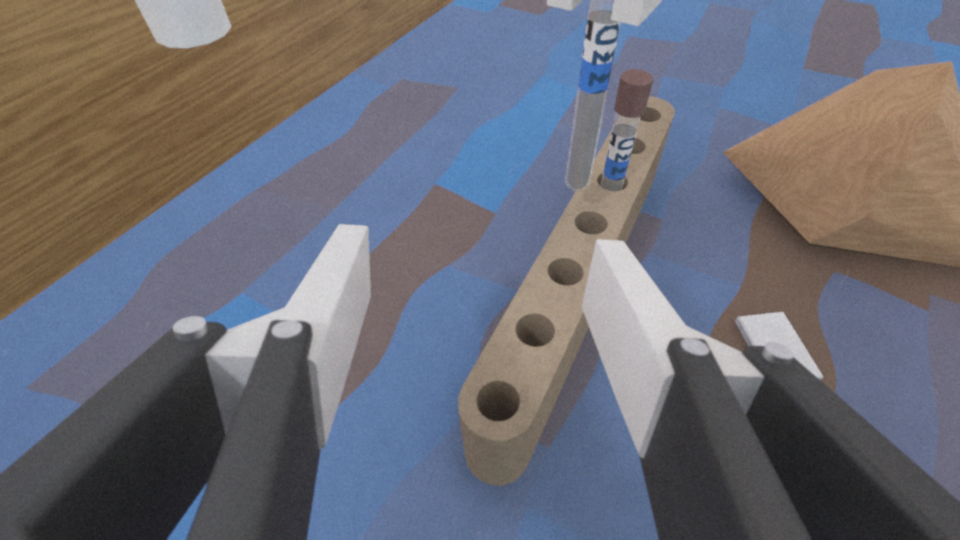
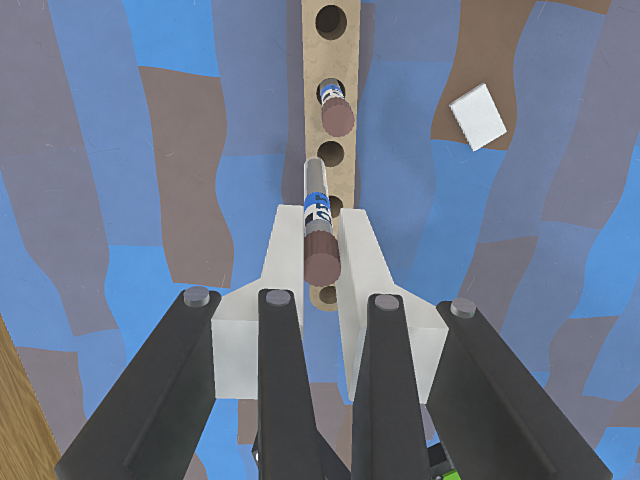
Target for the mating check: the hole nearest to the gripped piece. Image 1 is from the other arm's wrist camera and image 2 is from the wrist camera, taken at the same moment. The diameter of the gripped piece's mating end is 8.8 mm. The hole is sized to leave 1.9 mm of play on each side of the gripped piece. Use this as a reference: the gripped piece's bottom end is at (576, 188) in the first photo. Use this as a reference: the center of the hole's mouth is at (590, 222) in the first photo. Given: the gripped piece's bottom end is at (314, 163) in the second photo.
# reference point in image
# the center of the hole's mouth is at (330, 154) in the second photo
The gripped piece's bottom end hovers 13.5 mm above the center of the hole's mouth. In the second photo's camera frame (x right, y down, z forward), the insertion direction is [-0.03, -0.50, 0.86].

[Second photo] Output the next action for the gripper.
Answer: Move the gripped piece 8 mm right and 1 mm away from the camera. Then guide it straight in.
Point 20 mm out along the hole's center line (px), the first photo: (599, 181)
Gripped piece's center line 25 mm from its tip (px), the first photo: (586, 129)
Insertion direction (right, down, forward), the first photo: [0.02, 0.64, 0.77]
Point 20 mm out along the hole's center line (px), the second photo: (333, 170)
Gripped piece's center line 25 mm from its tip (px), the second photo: (315, 186)
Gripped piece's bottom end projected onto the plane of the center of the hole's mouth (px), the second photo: (313, 153)
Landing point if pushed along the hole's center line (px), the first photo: (571, 215)
